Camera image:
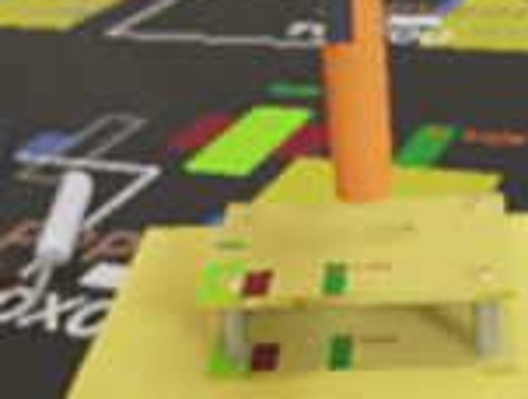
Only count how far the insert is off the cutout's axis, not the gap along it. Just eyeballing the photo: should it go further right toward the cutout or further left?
It should go further right.

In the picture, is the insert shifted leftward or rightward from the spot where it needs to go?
It's shifted leftward.
